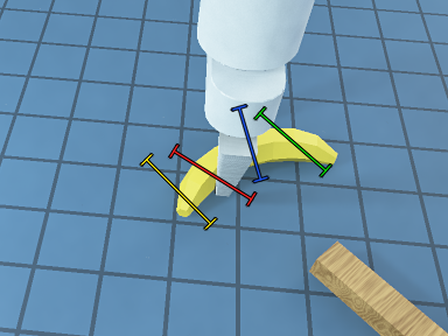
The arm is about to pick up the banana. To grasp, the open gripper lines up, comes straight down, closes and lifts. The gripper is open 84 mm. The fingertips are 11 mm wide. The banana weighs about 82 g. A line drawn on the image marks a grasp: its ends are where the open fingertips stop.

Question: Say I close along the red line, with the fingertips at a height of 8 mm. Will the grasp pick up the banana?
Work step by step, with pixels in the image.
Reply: Open fingertips: [173, 151] and [251, 199]
Way in: clear.
The fingers overlap it by 20 mm from their tips.
Width at the pads: 32 mm
Once gripped, the pads press on it about 5° from head-on.
Weight: about 82 g
Center of mass: [249, 158], 40 mm horizontally from the middle of where it's gripped
The pads can hold that.
Answer: Yes.
